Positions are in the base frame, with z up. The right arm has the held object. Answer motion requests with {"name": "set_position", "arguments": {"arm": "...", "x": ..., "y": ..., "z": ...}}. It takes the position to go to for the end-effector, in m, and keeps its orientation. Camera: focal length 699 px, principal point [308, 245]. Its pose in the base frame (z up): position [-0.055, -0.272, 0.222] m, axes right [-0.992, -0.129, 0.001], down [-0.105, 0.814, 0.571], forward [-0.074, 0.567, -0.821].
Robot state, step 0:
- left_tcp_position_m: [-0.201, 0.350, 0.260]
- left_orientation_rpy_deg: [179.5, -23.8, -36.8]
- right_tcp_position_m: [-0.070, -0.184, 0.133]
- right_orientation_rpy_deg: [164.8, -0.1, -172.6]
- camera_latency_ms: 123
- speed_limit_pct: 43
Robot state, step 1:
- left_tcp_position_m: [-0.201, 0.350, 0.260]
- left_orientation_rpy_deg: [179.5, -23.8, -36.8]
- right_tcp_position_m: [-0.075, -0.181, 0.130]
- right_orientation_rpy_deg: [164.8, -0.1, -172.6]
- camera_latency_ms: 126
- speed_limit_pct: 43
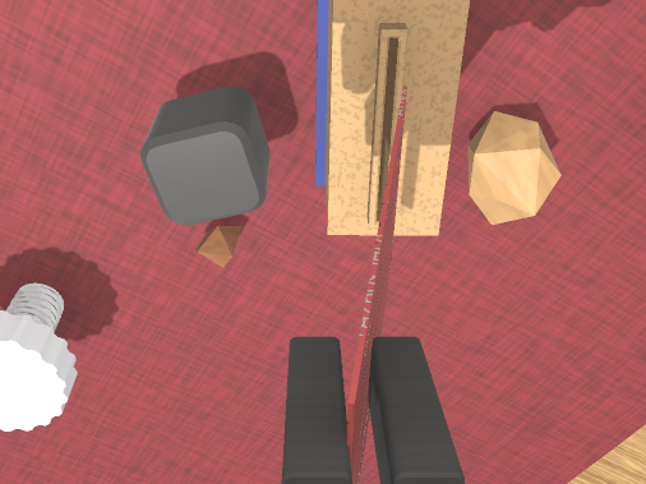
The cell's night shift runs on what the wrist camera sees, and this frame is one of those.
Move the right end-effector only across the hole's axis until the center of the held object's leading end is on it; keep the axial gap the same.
{"name": "set_position", "arguments": {"arm": "right", "x": -0.075, "y": -0.181, "z": 0.130}}
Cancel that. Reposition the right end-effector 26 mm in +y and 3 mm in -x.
{"name": "set_position", "arguments": {"arm": "right", "x": -0.078, "y": -0.155, "z": 0.130}}
